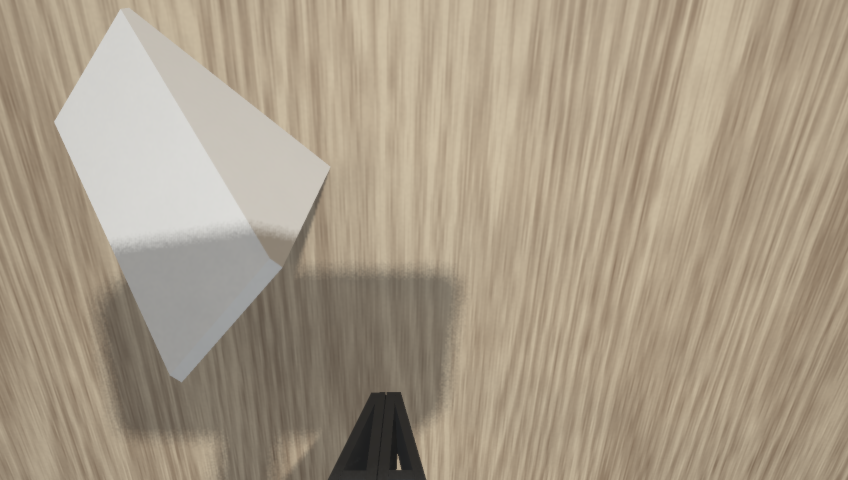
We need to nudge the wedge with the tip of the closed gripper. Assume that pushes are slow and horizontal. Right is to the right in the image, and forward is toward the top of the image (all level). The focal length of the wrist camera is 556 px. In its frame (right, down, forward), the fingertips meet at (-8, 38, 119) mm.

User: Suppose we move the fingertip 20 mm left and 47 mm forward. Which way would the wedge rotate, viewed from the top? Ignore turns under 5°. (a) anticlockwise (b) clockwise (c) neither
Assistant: a

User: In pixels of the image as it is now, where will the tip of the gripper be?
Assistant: (264, 215)

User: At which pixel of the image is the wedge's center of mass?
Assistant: (201, 189)
